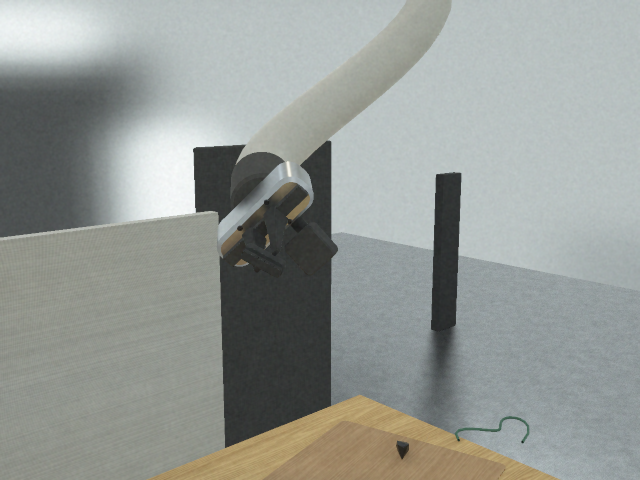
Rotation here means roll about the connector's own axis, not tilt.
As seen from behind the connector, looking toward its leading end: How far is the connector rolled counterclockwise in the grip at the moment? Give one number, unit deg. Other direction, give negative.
-18
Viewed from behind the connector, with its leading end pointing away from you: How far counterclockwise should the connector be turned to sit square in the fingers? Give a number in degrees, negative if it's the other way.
18
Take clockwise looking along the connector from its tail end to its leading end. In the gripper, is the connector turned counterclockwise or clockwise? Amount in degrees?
18° clockwise
